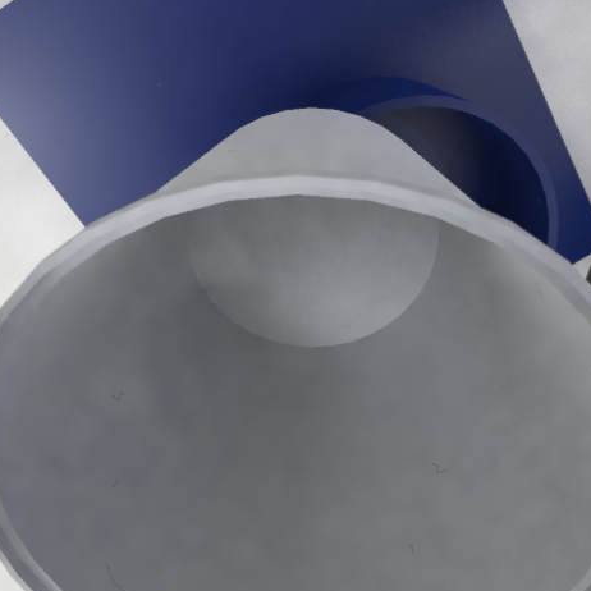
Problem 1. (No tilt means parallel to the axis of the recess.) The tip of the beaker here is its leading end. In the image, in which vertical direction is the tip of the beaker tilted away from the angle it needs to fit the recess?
Up

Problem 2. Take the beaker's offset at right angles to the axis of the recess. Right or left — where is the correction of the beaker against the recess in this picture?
Right

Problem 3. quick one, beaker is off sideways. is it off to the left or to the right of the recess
to the left

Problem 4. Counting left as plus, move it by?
-23.1 mm

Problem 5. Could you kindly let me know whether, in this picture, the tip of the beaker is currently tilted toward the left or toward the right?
The tip is tilted toward the right.

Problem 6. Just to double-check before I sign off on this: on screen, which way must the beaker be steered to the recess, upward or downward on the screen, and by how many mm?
Downward, 4.4 mm

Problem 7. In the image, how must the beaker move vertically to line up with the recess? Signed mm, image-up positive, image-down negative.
-4.4 mm

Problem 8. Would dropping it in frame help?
Yes
